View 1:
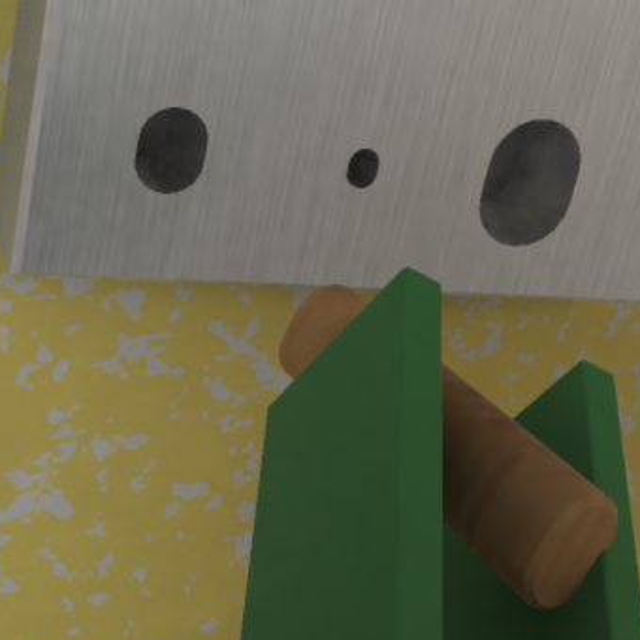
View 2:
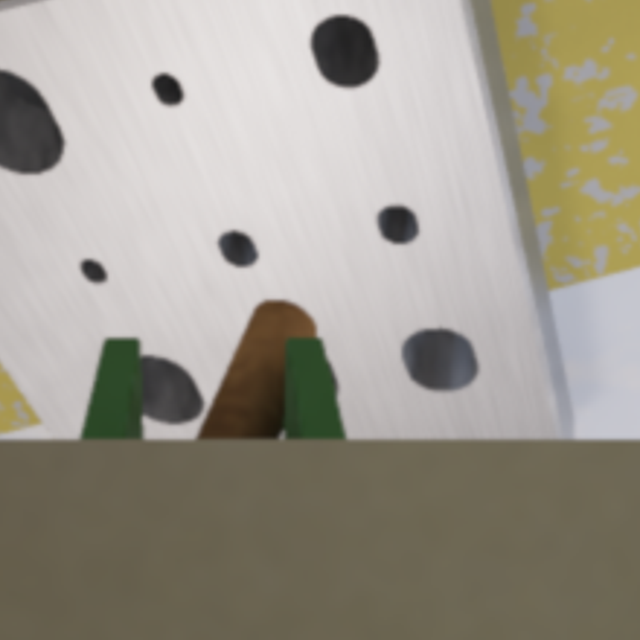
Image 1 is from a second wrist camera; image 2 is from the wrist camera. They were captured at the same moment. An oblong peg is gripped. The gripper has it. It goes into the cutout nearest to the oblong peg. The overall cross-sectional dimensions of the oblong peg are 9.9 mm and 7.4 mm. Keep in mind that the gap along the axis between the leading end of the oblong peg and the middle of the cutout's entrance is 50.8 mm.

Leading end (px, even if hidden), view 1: (317, 329)
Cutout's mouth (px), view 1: (171, 151)
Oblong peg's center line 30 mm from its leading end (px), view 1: (508, 497)
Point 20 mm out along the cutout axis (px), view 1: (217, 211)
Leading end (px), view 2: (286, 327)
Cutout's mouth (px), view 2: (344, 52)
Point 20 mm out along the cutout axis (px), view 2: (326, 146)
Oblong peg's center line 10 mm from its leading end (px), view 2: (256, 396)
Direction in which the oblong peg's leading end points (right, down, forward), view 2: [0.34, -0.78, 0.52]
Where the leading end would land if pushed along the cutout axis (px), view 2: (340, 56)
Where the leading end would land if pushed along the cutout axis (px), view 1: (177, 147)
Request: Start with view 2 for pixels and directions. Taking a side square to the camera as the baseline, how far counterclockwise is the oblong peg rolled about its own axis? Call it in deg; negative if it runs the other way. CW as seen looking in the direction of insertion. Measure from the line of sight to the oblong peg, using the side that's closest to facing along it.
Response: 13
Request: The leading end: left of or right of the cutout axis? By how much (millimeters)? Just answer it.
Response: 0 mm
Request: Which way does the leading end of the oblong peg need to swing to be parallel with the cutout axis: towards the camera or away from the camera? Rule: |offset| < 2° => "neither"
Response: Away
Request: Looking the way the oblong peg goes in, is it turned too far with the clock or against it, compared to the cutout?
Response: With it
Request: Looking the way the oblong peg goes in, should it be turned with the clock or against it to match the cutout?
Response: Against it
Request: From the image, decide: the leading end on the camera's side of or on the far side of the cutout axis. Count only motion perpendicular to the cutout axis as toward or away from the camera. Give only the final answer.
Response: Far side
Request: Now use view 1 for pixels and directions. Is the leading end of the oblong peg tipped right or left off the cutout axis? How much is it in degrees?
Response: Left, 10°
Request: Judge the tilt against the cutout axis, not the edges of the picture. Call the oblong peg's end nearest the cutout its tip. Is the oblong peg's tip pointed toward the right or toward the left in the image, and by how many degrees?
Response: Toward the left, 10°
